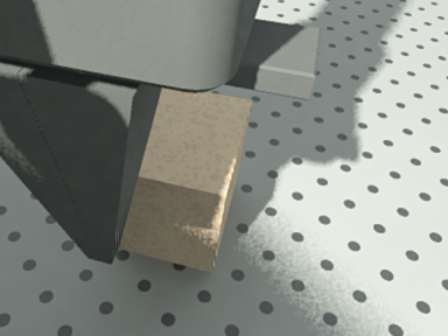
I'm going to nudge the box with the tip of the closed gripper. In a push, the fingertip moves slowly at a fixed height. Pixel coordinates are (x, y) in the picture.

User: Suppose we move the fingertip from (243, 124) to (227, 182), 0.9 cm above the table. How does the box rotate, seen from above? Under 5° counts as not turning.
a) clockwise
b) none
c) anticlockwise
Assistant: a
